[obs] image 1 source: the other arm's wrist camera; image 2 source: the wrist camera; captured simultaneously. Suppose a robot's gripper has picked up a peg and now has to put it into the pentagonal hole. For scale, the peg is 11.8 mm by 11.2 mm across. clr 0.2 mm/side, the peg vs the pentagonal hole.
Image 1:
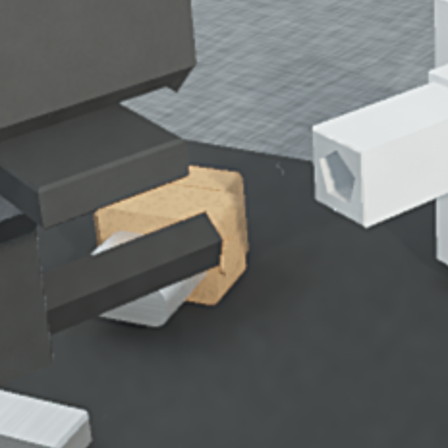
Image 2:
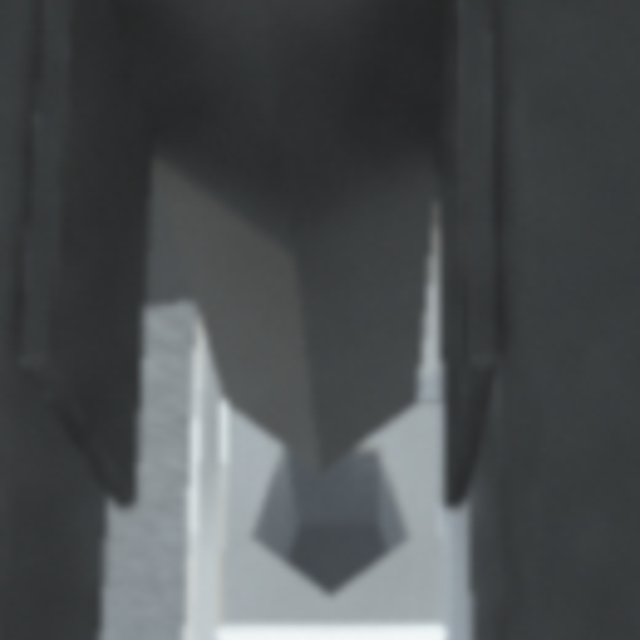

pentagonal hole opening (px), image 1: (337, 177)
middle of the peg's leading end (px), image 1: (208, 237)
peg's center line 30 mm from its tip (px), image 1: (79, 288)
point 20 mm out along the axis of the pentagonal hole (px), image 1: (262, 206)
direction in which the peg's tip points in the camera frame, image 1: [0.81, -0.31, 0.49]
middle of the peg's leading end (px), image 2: (321, 372)
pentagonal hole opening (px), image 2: (331, 511)
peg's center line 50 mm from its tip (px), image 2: (289, 34)
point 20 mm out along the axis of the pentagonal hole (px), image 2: (325, 455)
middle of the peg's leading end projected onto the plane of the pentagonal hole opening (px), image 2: (332, 483)
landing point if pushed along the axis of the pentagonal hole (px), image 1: (337, 185)
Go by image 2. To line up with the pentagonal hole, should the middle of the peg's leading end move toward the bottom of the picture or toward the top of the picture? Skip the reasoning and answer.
down
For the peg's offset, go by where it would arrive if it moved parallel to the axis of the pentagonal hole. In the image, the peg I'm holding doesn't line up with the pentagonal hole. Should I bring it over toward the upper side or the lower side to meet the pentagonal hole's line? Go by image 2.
lower
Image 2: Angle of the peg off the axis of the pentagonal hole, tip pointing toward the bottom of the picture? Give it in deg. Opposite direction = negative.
0.0
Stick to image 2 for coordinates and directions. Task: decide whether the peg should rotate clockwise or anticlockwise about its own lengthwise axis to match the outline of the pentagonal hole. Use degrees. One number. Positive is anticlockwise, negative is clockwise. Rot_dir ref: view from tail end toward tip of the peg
0.0
